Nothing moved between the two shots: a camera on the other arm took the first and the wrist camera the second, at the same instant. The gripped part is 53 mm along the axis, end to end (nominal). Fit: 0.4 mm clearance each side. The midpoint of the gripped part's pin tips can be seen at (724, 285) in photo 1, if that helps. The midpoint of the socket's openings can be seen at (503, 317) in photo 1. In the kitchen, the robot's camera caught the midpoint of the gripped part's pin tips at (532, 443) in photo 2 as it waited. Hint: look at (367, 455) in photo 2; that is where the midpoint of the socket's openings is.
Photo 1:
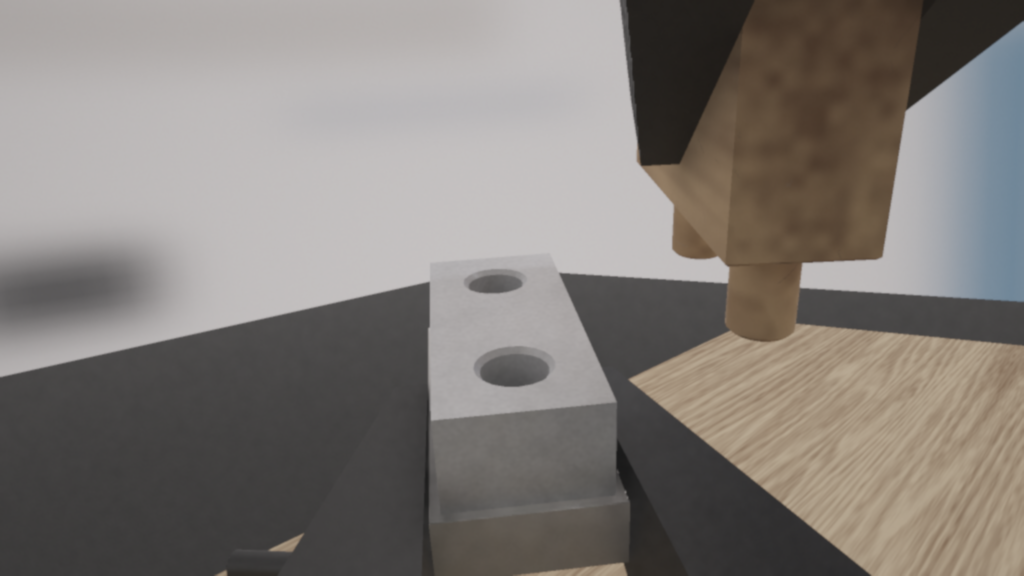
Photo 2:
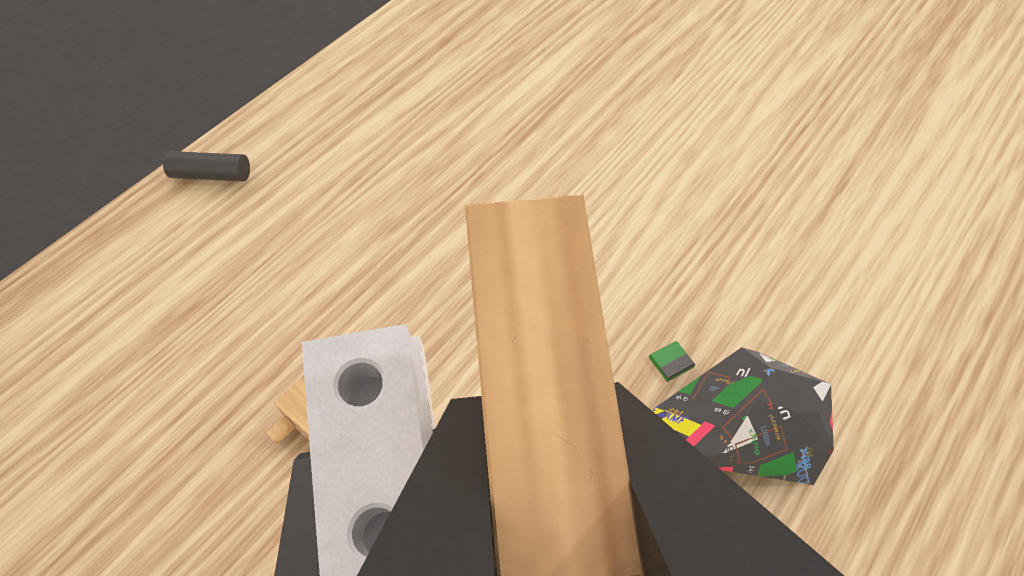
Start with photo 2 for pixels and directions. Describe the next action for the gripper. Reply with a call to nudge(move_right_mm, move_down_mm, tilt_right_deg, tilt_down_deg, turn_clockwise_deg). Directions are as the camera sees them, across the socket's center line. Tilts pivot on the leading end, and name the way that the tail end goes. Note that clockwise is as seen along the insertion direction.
nudge(-33.1, 1.6, 0, 1, -5)

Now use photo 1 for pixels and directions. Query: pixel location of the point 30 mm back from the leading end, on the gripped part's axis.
(739, 77)

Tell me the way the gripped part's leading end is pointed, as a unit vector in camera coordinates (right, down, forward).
[0.04, 0.93, 0.37]

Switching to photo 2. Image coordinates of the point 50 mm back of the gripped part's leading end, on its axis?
(545, 377)

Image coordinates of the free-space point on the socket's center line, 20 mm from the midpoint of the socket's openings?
(346, 438)

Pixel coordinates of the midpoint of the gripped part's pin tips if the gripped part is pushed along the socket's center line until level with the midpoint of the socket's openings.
(531, 447)

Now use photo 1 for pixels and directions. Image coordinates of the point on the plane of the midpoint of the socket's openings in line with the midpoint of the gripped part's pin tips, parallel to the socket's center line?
(722, 311)
